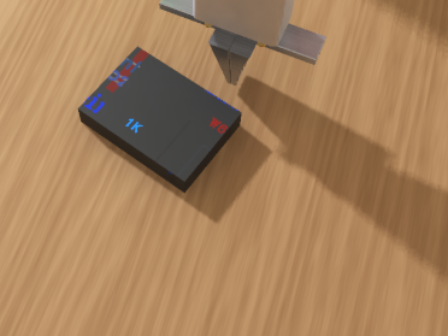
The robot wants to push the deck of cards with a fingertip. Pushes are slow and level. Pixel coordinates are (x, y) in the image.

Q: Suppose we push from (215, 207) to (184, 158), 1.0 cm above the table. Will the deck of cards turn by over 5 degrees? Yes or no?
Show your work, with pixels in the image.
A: In the image, it goes mostly up.
The center of mass is at (160, 117).
The push's line passes through the center of mass.
Pushing up, through the center of mass, slides it with almost no turn.
Answer: No
